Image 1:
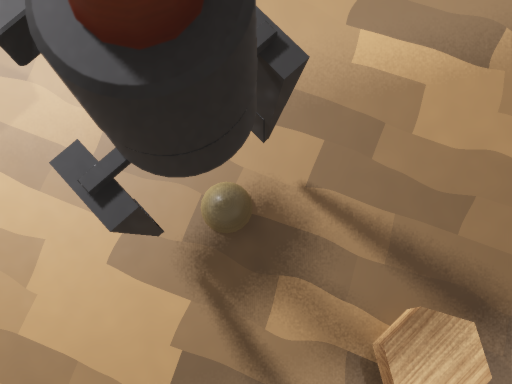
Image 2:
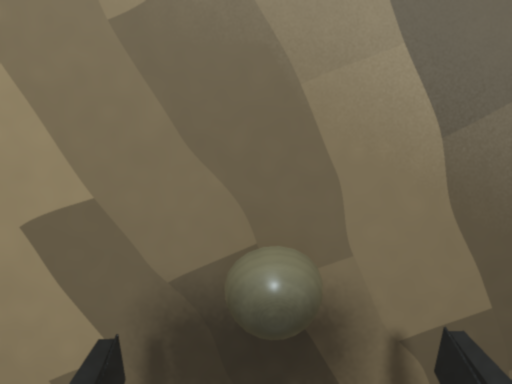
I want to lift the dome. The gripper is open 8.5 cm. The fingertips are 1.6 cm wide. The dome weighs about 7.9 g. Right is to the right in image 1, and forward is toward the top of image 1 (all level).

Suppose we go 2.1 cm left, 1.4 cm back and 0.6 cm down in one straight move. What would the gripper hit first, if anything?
Nothing
